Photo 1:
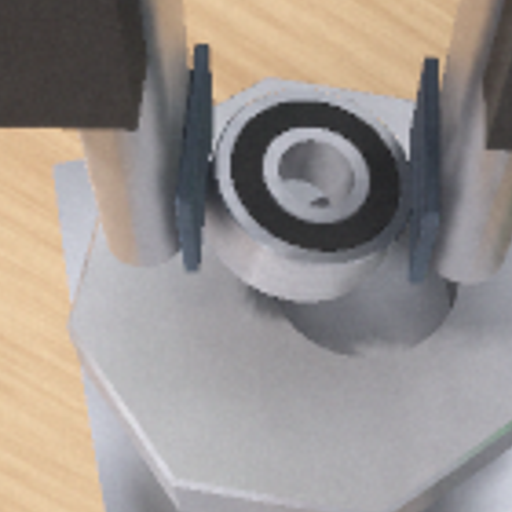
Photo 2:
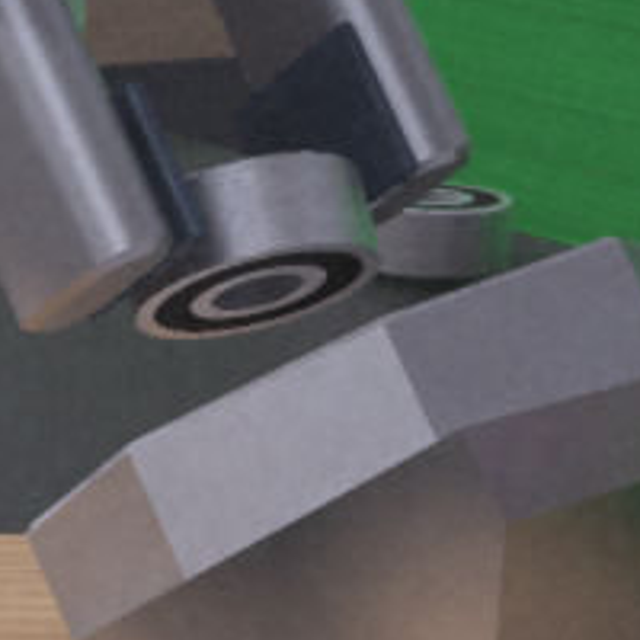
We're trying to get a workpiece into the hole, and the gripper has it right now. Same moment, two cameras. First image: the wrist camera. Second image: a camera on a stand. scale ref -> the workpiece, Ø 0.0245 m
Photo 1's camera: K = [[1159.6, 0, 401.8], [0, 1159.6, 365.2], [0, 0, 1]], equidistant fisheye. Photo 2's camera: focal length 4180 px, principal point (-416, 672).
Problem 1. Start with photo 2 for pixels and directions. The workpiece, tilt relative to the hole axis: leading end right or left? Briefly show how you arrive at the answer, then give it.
Leading end at (258, 292)
10 mm back along its center line: (234, 197)
If it were straight, that would be at (216, 200)
The difference has a component of 17.3 px right
At about 10.38 px/mm, that's 17.3 / 10.38 = 1.7 mm
Its tail end leans asin(1.7 / 10) = 10° that way, so its leading end points left
Answer: left

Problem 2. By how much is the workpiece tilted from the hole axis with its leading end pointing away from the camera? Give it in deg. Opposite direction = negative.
-8

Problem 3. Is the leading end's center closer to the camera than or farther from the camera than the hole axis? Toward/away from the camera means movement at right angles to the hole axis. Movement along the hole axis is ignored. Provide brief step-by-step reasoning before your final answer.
Photo 2: leading end at (258, 292), hole at (389, 375)
Photo 1: leading end at (297, 212), hole at (365, 270)
Let g be the gap along the axis, d the offset away from photo 2's camera, and s the offset to the right in photo 2
s ≈ -8.1 mm
In photo 2 it looks 12.8 mm out along the axis: 0.99 g - 0.13 d = 12.8
In photo 1 it looks 5.9 mm out along the axis: 0.46 g + 0.75 d - 0.47 s = 5.9
Solving: g = 12.3 mm, d = -4.8 mm
Answer: closer
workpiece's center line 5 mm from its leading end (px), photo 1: (307, 192)
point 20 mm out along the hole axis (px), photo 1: (376, 193)
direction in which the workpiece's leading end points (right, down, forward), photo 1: [-0.31, 0.36, 0.88]
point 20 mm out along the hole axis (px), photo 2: (305, 193)
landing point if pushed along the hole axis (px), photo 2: (309, 405)
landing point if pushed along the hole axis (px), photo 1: (295, 257)

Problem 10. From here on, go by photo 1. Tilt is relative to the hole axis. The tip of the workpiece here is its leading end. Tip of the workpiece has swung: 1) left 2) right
1

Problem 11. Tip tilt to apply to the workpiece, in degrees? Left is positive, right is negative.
-12°
